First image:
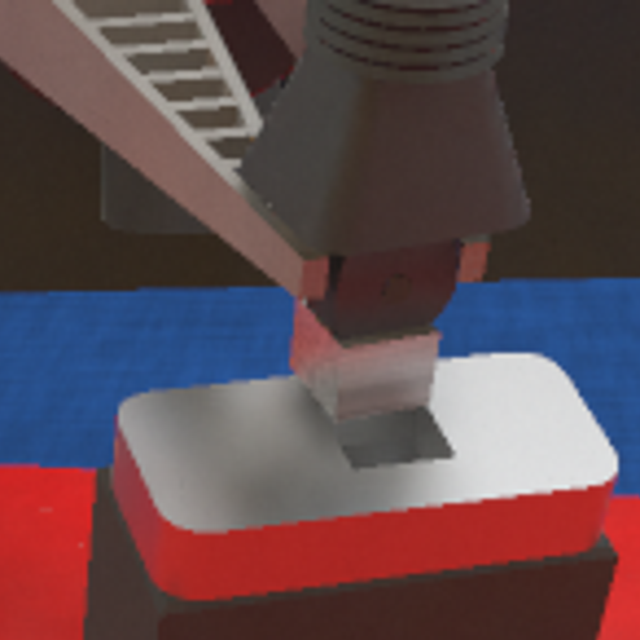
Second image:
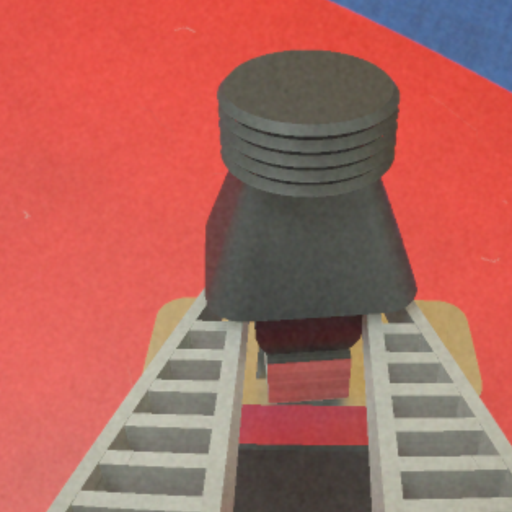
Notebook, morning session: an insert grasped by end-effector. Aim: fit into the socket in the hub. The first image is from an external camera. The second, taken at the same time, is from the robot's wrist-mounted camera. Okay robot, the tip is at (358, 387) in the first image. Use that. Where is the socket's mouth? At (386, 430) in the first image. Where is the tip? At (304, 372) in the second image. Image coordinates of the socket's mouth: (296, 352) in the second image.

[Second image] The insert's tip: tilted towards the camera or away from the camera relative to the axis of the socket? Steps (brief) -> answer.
Tip at (304, 372)
50 mm back along its center line: (308, 107)
If it were straight, that would be at (308, 94)
The difference has a component of 11.9 px towards the camera
At about 3.08 px/mm, that's 11.9 / 3.08 = 3.9 mm
Its tail end leans asin(3.9 / 50) = 4° that way, so its tip points away from the camera
=> away
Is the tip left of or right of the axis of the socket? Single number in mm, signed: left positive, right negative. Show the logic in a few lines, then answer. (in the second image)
Tip at (304, 372), socket at (296, 352)
Gap along the axis ≈ 1.7 mm
Pushed straight in, it lands at (304, 379)
Its miss has a component of 8.6 px right
Scale that way ≈ 5.74 px/mm
Offset = 8.6 / 5.74 = 1.5 mm
=> -1.5
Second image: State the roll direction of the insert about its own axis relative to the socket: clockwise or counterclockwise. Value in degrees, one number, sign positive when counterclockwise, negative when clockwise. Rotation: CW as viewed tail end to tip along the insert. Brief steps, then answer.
Across its tip, its midline runs from (268, 374) to (341, 369)
Matched to the socket, that would run from (268, 371) to (341, 372)
So it's rolled about 6° counterclockwise
=> 6
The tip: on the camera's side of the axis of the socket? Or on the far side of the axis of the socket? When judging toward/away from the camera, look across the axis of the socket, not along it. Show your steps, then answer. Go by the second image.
The second image: tip at (304, 372), socket at (296, 352)
The first image: tip at (358, 387), socket at (386, 430)
Let g be the gap along the axis, d the offset away from the second image's camera, and s the offset to the right in the second image
s ≈ 1.5 mm
In the second image it looks -3.4 mm out along the axis: 0.73 g + 0.68 d - 0.01 s = -3.4
In the first image it looks 4.5 mm out along the axis: 0.82 g - 0.52 d - 0.25 s = 4.5
Solving: g = 1.7 mm, d = -6.8 mm
=> camera's side
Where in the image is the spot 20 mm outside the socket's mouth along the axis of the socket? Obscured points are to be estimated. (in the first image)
(411, 287)
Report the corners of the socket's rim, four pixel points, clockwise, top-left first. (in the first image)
(317, 403), (419, 391), (457, 457), (352, 469)
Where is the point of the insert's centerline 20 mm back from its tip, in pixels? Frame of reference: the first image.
(377, 237)
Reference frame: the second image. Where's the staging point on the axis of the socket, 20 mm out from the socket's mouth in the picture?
(296, 261)
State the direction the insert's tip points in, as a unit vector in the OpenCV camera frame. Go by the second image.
[-0.01, 0.73, 0.69]
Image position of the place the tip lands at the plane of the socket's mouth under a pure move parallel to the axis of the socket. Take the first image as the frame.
(357, 399)
